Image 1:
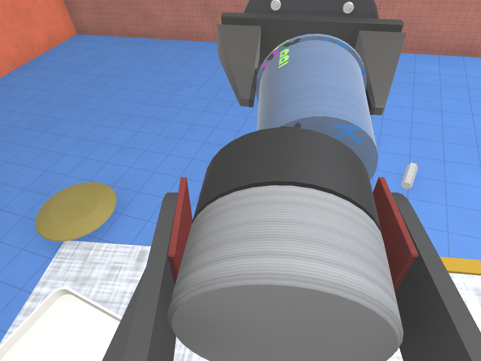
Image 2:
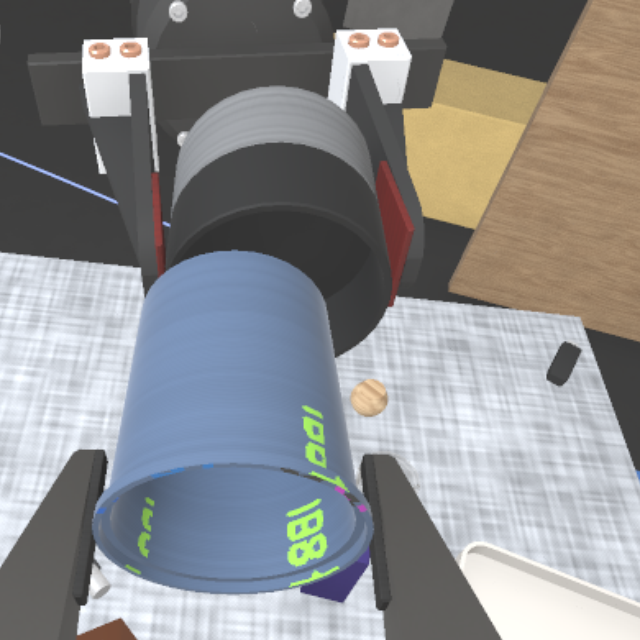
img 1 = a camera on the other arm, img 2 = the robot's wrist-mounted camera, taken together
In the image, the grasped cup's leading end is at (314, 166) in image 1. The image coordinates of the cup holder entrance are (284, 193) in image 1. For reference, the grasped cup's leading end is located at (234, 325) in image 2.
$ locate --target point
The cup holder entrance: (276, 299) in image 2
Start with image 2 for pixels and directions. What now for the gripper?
Move the grasped cup 8.9 mm to the right and 3.2 mm away from the viewer. Then push it straight in.
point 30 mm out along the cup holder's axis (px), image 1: (286, 134)
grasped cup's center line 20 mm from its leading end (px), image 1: (312, 127)
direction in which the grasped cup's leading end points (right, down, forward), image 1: [-0.11, 0.71, -0.70]
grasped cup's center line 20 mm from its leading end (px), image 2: (233, 402)
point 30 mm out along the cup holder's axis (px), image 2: (280, 412)
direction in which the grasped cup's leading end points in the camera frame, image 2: [0.00, -0.79, 0.61]
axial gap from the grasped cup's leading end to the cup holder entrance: 10.5 mm
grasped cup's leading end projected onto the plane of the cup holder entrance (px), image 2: (235, 288)
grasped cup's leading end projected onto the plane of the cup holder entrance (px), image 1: (316, 189)

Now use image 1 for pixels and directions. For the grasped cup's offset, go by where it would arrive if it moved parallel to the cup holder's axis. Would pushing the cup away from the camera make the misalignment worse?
No
